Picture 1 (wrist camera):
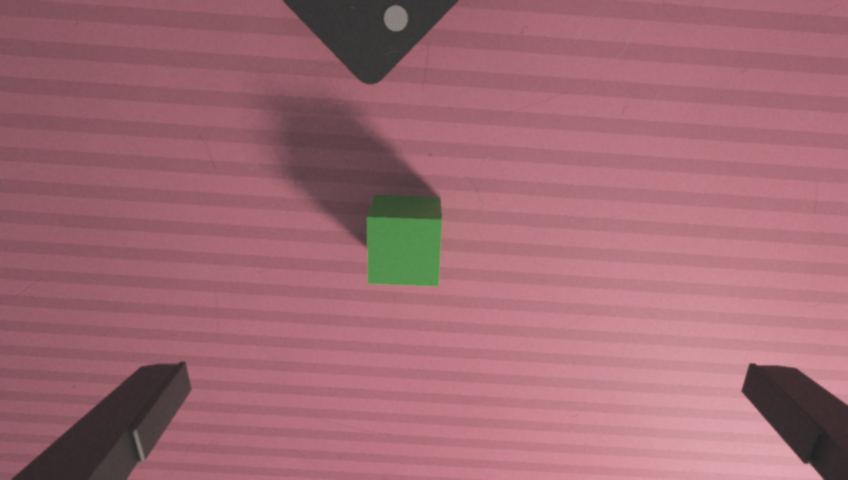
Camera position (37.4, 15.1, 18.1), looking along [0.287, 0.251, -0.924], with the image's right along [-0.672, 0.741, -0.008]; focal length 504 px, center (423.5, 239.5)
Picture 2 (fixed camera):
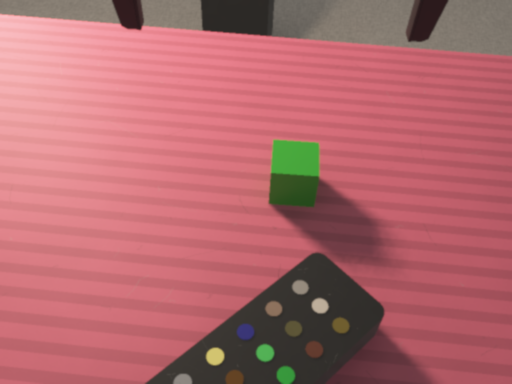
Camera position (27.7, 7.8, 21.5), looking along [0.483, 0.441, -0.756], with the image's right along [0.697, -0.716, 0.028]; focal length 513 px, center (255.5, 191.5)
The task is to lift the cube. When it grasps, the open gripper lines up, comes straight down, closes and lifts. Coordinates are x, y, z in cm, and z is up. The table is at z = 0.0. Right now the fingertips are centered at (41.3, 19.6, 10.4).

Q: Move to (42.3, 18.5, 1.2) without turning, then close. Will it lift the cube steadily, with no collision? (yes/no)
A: yes
